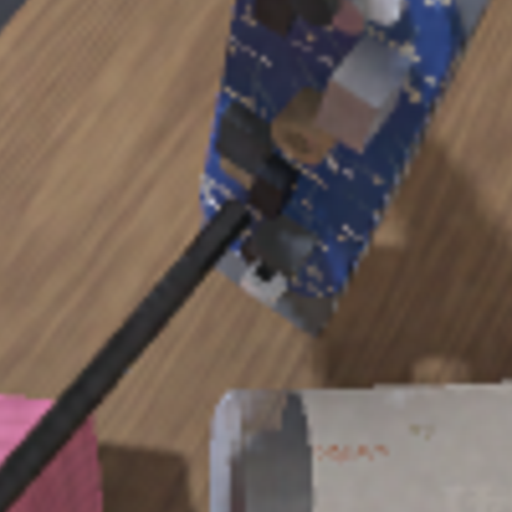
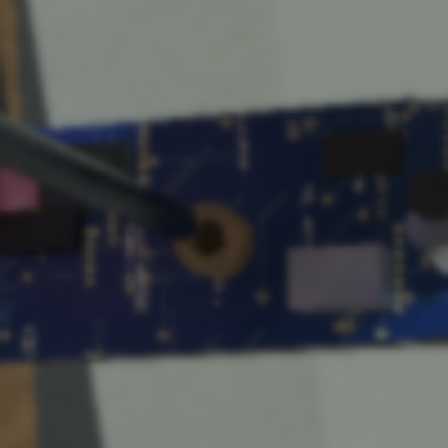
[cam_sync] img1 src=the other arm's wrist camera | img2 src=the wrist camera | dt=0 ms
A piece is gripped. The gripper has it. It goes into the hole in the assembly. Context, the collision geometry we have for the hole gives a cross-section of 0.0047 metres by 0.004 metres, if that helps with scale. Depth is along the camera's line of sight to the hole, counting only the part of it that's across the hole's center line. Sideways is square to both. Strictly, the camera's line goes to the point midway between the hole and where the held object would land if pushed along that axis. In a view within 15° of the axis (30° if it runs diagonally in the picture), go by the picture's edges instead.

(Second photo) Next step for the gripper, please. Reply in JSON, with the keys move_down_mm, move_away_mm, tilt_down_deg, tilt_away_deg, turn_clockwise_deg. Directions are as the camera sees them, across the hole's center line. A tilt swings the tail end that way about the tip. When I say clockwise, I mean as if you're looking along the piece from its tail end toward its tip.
{"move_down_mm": 0.2, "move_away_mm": 0.0, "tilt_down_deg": 0, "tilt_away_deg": 0, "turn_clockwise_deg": 0}

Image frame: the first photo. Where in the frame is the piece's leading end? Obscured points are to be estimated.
[240, 208]

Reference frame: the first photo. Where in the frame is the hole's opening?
[296, 142]

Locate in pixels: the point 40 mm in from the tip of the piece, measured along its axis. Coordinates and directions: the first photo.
[27, 460]

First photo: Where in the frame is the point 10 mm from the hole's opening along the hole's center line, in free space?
[251, 198]

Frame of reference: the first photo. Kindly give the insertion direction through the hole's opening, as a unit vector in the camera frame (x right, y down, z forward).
[0.63, -0.67, 0.39]

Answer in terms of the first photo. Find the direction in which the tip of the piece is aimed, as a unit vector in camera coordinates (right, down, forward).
[0.63, -0.67, 0.39]

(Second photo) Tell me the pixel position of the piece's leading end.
[181, 224]

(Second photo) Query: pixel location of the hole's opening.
[207, 238]

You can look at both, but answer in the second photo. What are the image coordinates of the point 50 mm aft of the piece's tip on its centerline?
[45, 161]

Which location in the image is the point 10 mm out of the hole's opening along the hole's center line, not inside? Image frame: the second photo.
[185, 228]

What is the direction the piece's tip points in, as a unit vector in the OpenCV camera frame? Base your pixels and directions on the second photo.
[0.39, -0.02, 0.92]

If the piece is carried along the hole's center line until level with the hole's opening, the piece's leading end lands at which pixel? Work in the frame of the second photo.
[208, 236]

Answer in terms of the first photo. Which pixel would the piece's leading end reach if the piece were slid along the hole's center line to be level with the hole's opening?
[294, 141]
